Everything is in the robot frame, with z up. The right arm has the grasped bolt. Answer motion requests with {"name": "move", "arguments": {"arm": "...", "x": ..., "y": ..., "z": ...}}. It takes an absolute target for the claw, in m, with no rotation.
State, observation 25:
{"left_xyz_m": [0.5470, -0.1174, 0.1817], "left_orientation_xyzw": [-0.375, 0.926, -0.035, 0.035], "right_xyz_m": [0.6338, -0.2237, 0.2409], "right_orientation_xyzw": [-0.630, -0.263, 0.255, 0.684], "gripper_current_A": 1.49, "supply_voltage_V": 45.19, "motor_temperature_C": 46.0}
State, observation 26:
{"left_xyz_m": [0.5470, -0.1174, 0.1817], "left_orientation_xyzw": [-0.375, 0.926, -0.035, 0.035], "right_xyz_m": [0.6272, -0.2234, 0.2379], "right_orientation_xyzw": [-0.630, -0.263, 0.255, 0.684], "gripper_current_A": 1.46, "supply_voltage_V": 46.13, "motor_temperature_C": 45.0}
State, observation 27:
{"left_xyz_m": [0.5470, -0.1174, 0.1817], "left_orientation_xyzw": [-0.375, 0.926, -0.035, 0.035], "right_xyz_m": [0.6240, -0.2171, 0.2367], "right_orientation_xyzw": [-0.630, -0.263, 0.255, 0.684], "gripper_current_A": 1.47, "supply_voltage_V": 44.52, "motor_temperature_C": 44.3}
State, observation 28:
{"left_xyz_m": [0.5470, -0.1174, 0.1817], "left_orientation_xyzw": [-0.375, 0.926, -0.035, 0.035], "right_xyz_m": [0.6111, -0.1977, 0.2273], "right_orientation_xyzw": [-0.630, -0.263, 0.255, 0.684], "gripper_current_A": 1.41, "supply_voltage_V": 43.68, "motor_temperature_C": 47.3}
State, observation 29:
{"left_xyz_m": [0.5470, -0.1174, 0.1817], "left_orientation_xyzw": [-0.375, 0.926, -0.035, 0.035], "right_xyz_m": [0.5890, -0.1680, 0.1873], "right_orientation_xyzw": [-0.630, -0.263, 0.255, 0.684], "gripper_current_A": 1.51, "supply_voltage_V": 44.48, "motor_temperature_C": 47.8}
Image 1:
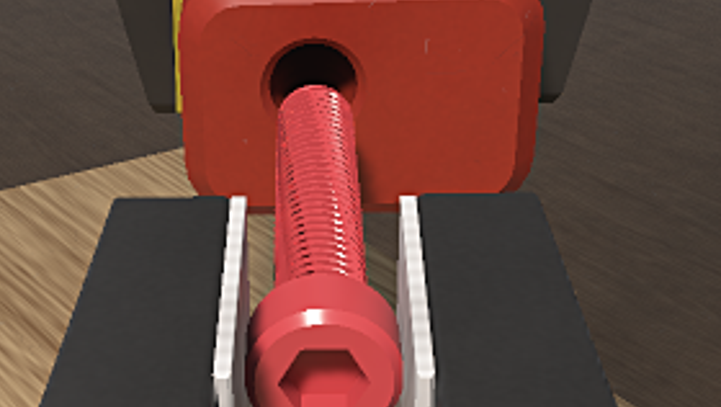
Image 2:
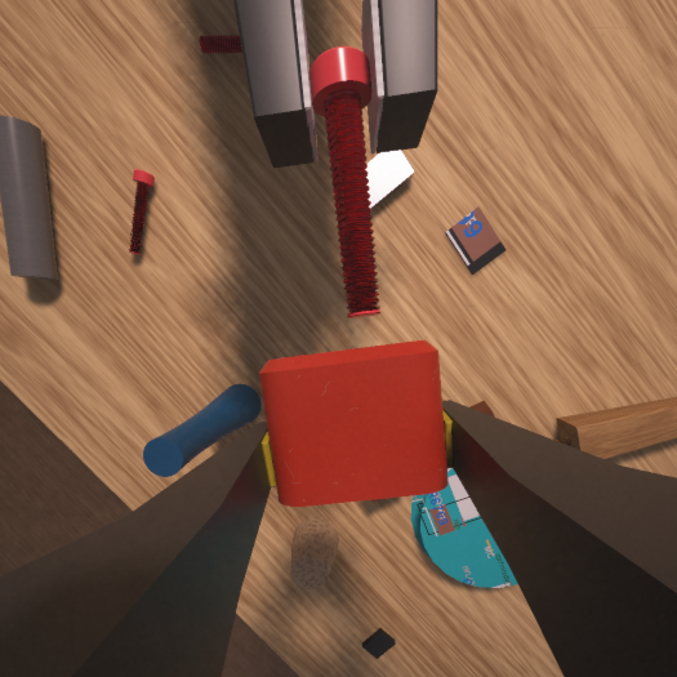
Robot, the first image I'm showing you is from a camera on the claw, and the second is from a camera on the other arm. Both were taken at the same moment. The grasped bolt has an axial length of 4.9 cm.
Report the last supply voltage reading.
44.48 V
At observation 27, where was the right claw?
[0.6240, -0.2171, 0.2367]
